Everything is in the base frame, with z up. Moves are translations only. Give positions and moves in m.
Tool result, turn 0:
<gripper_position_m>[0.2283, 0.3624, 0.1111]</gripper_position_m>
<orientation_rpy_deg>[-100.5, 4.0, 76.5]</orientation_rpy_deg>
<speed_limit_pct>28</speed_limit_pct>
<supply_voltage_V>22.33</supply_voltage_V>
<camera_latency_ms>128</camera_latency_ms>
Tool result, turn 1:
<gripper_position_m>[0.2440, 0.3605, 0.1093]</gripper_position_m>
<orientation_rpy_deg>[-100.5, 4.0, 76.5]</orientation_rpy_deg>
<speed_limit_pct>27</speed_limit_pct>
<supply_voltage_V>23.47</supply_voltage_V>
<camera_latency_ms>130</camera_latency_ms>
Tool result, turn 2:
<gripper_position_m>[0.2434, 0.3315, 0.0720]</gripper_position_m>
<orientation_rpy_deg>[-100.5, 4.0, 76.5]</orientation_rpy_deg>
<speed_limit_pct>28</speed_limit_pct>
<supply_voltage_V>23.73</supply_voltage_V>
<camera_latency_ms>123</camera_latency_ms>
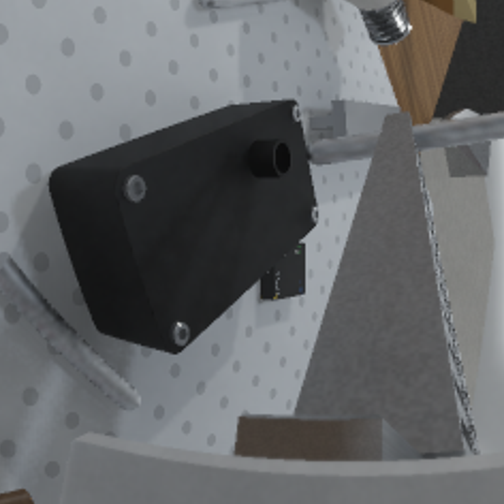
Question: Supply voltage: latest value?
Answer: 23.73 V
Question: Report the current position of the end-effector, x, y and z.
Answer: [0.2434, 0.3315, 0.0720]
